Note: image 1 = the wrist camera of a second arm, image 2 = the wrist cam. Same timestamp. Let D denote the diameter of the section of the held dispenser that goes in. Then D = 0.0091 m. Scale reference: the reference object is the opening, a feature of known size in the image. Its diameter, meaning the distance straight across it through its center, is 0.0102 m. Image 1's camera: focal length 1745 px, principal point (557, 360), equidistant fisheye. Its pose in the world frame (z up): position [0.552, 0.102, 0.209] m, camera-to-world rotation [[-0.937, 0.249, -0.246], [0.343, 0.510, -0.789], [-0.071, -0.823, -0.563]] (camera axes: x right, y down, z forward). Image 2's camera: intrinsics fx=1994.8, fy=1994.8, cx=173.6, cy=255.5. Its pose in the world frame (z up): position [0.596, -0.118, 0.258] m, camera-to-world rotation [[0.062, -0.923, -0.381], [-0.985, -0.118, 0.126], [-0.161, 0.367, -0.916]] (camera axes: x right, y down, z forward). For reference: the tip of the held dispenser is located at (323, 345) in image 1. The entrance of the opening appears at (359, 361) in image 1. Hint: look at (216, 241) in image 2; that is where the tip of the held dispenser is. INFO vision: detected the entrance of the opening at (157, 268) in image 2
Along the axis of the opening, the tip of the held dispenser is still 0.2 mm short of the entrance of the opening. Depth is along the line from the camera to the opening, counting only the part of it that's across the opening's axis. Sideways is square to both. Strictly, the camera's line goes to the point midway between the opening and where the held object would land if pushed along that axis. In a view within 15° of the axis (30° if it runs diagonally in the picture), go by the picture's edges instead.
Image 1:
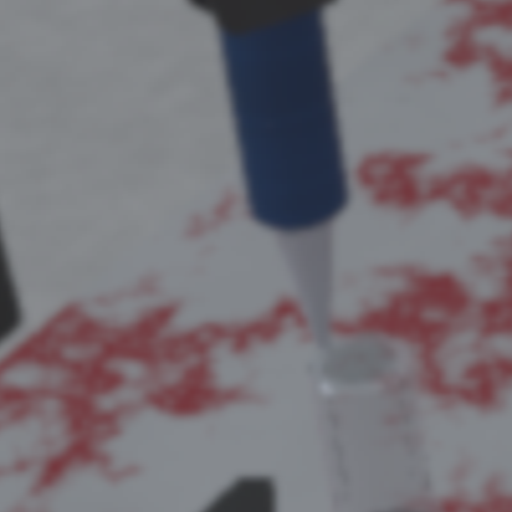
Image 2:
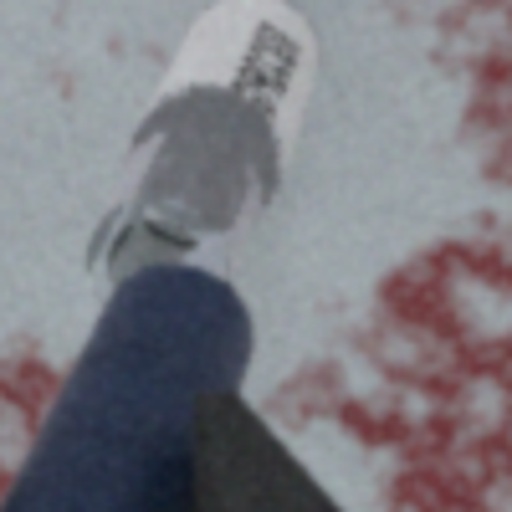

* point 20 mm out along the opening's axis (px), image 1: (338, 233)
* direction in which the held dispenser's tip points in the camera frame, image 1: [0.07, 0.82, 0.57]
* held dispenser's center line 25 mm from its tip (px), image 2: (172, 345)
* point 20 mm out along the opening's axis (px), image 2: (119, 351)
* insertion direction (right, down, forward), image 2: [0.16, -0.37, 0.92]
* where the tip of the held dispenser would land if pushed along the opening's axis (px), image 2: (217, 240)
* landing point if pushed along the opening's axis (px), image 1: (323, 346)
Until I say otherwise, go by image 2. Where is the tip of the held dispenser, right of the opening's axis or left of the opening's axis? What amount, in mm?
4 mm right
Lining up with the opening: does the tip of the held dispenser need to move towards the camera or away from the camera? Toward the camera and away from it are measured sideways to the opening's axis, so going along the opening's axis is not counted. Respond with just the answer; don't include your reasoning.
away
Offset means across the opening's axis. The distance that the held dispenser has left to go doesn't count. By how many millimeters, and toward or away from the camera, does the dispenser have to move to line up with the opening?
5 mm away from the camera.
